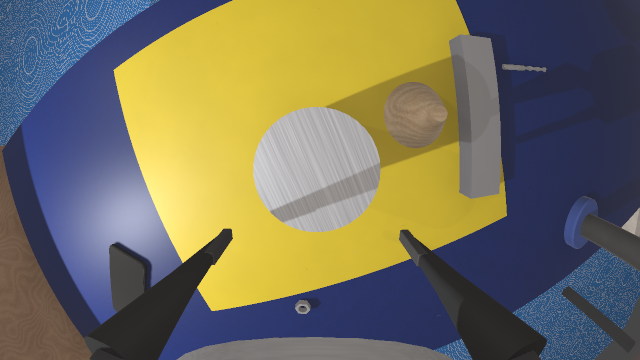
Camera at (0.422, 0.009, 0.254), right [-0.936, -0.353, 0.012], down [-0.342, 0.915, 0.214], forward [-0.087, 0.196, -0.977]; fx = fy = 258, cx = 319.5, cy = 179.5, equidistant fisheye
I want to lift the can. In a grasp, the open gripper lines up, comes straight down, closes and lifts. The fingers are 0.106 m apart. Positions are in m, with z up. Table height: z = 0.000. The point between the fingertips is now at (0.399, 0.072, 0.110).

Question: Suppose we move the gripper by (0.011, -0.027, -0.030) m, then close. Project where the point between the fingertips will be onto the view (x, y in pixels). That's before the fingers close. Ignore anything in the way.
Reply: (315, 179)

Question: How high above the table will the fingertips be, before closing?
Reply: 0.080 m

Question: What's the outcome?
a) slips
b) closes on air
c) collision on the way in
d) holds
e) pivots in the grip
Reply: d
